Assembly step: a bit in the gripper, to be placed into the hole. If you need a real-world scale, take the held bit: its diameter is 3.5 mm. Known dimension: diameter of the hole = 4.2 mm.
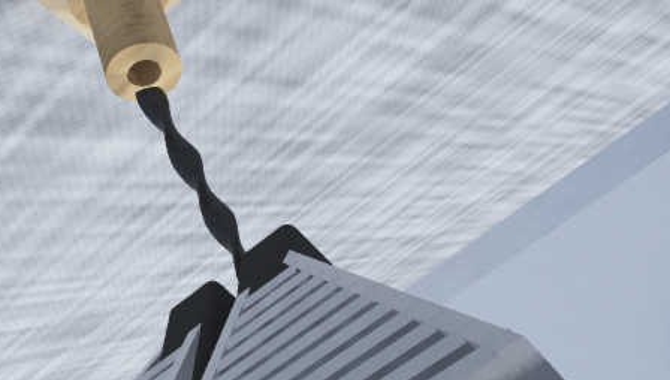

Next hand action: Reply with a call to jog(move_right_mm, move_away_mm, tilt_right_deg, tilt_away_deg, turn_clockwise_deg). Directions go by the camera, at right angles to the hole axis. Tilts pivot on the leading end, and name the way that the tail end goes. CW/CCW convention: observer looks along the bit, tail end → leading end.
jog(0.3, -0.6, -11, -14, 0)
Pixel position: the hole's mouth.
(144, 73)
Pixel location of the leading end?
(147, 91)
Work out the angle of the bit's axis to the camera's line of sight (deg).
59.5
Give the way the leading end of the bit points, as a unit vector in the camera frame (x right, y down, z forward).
[-0.48, -0.84, 0.24]
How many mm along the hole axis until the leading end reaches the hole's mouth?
2.4 mm
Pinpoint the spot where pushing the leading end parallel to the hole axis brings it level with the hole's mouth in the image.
(143, 77)
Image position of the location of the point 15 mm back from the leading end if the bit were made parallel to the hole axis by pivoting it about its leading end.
(176, 182)
